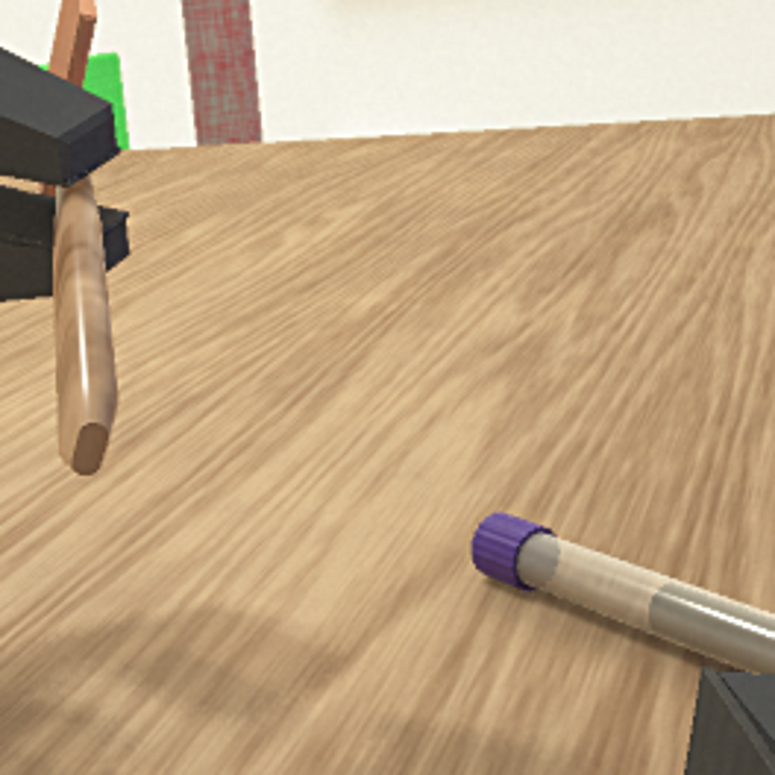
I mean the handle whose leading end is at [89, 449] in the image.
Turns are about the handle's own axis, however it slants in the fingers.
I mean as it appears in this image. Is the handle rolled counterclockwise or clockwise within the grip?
Clockwise
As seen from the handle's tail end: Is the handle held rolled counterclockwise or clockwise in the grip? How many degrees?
Counterclockwise, 18°
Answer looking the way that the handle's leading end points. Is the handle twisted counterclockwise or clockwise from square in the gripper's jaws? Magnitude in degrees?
Counterclockwise, 18°
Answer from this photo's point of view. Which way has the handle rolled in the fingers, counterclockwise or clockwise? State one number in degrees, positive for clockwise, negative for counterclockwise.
18
